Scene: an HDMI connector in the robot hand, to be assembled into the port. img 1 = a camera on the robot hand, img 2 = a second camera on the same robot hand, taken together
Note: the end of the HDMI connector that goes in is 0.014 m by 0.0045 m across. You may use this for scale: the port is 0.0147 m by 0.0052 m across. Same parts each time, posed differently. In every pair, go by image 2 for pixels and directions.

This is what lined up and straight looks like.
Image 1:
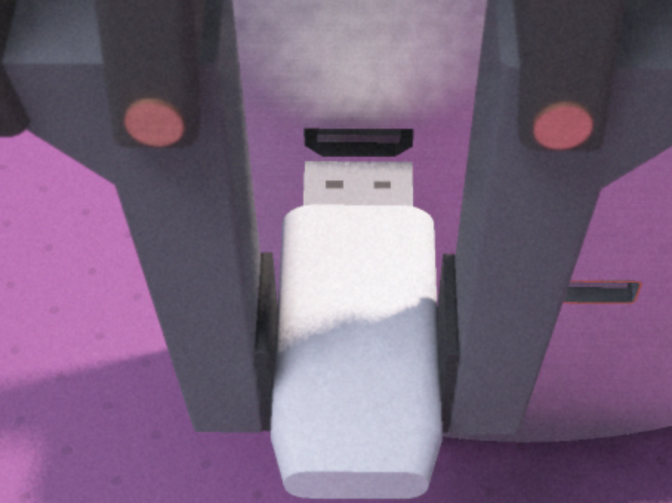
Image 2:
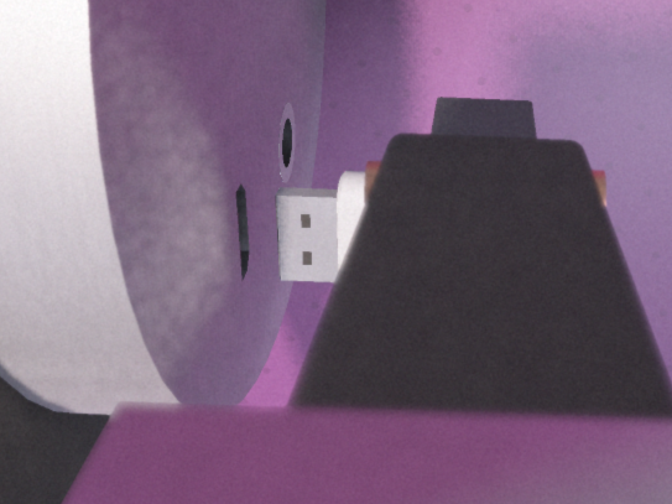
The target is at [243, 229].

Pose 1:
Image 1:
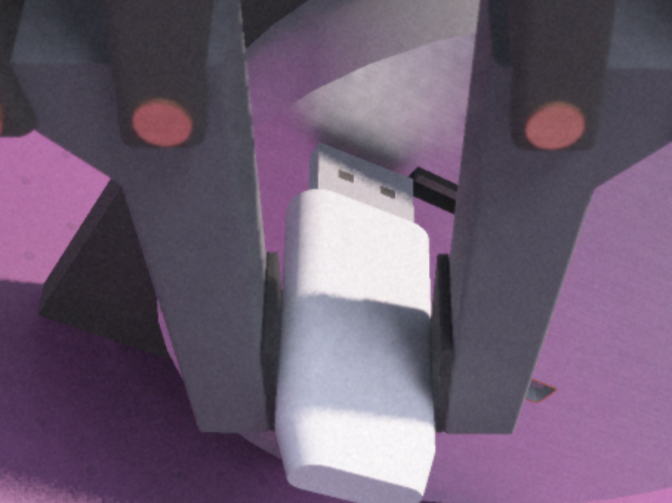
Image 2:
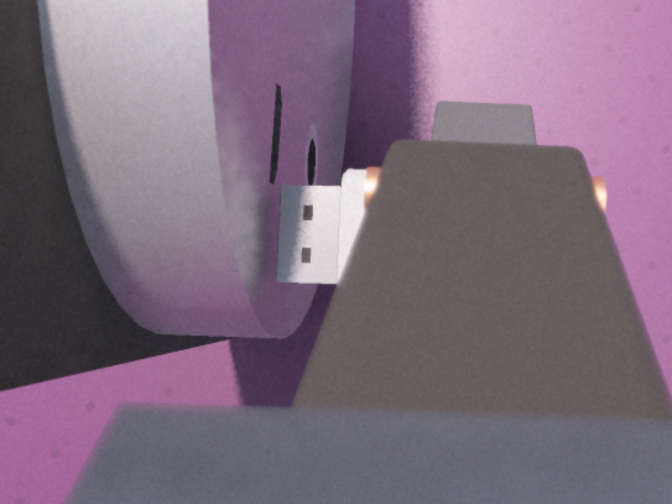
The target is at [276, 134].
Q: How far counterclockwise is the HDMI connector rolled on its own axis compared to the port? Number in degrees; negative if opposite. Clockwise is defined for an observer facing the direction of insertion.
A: 3
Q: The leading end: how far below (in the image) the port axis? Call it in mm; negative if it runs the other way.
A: 14.4
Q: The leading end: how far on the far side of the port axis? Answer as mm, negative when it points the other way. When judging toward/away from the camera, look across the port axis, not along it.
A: -0.4
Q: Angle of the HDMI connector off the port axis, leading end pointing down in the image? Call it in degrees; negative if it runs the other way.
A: 1
